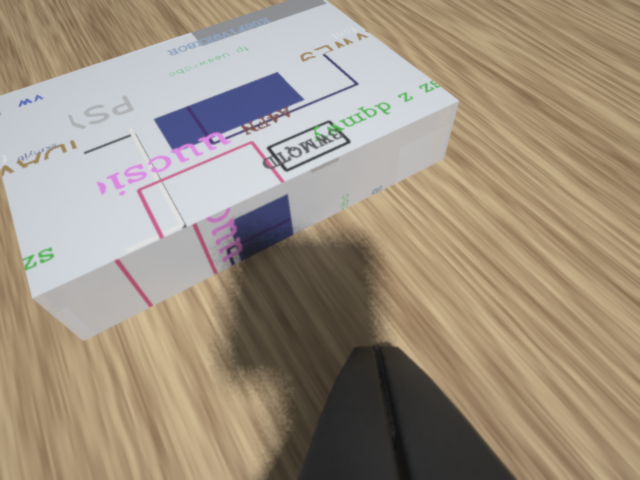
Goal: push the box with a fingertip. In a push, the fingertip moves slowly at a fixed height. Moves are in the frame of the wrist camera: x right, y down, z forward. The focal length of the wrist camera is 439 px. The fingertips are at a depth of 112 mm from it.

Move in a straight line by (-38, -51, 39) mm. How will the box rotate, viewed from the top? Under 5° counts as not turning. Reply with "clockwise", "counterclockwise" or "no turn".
no turn

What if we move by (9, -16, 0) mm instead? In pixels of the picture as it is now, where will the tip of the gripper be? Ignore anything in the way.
(410, 287)

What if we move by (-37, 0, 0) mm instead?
(231, 351)
